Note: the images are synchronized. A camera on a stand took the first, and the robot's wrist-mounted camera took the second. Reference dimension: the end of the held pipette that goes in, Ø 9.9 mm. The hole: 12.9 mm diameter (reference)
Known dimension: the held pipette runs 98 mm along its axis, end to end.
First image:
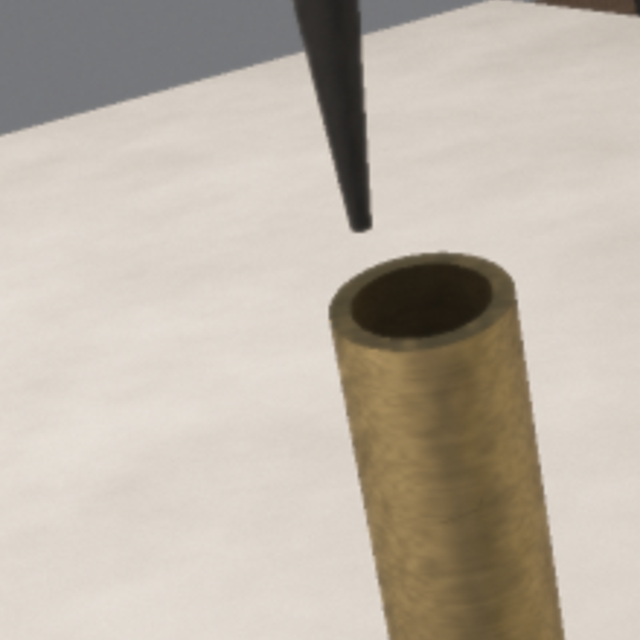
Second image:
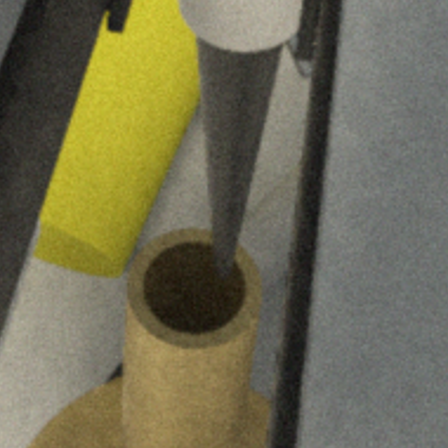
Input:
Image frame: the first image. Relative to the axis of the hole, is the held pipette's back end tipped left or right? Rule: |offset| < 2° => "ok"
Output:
ok
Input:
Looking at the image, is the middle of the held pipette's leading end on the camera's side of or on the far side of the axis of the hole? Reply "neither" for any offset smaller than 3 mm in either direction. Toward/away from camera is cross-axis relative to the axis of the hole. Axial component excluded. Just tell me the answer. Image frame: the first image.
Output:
neither
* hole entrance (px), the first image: (421, 300)
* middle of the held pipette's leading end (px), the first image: (361, 227)
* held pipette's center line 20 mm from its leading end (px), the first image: (329, 21)
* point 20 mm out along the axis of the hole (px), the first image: (388, 103)
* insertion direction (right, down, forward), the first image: [0.21, 0.85, 0.49]
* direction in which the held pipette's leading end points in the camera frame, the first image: [0.19, 0.85, 0.49]
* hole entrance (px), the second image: (194, 286)
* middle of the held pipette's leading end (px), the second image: (222, 270)
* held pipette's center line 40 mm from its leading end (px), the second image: (238, 59)
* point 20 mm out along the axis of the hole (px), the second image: (202, 195)
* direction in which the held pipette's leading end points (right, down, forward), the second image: [-0.04, 0.73, 0.68]
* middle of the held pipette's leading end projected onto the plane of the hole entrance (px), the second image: (218, 308)
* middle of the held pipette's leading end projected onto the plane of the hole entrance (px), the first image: (375, 310)
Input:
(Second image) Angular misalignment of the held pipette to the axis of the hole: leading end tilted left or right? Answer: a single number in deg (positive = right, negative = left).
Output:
1
